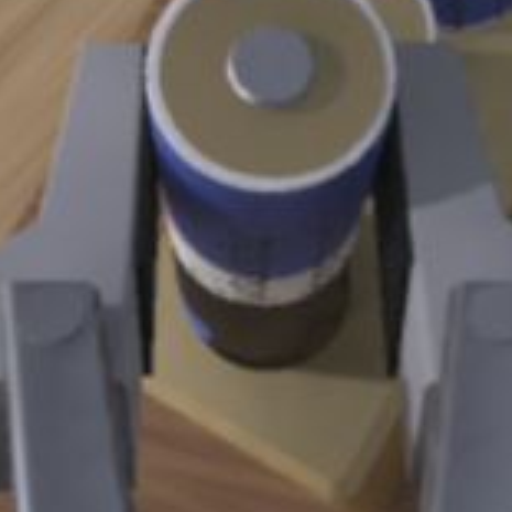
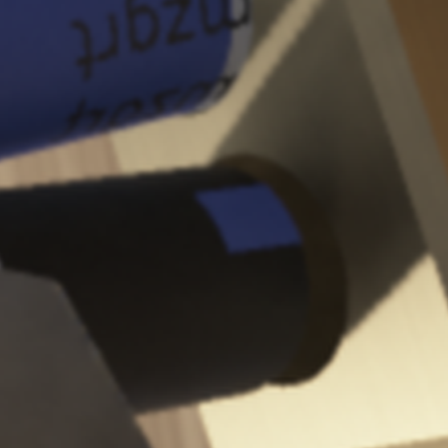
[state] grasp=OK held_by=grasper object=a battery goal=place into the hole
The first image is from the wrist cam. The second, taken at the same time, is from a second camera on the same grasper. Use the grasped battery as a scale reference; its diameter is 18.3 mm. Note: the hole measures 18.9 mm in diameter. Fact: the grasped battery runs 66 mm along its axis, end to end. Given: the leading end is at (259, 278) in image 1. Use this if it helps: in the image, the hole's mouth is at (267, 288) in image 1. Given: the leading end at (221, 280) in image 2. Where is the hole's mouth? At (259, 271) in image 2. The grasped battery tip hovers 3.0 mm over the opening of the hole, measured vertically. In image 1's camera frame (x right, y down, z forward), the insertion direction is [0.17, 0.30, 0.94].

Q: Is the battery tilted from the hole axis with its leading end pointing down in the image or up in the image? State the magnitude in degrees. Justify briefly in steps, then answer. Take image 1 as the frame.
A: Leading end at (259, 278)
50 mm back along its center line: (267, 135)
If it were straight, that would be at (175, 155)
The difference has a component of 17.0 px up in the image
At about 11.7 px/mm, that's 17.0 / 11.7 = 1.5 mm
Its rear end leans asin(1.5 / 50) = 2° that way, so its leading end points down in the image
Final answer: down, 2°

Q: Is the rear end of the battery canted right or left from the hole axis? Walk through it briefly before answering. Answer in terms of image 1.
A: Leading end at (259, 278)
50 mm back along its center line: (267, 135)
If it were straight, that would be at (175, 155)
The difference has a component of 91.3 px right
At about 12.07 px/mm, that's 91.3 / 12.07 = 7.6 mm
Its rear end leans asin(7.6 / 50) = 9° that way, so its leading end points left
Final answer: right

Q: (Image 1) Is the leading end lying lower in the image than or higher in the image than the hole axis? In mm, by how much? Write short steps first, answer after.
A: Leading end at (259, 278), hole at (267, 288)
Gap along the axis ≈ 3.0 mm
Pushed straight in, it lands at (262, 284)
Its miss has a component of 4.7 px up in the image
Scale that way ≈ 8.67 px/mm
Offset = 4.7 / 8.67 = 0.5 mm
Final answer: higher, 0.5 mm
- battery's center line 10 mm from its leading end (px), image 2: (122, 295)
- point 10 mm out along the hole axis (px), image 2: (155, 302)
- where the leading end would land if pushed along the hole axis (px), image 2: (252, 271)

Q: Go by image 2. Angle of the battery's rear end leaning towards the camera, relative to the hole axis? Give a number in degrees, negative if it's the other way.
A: +7
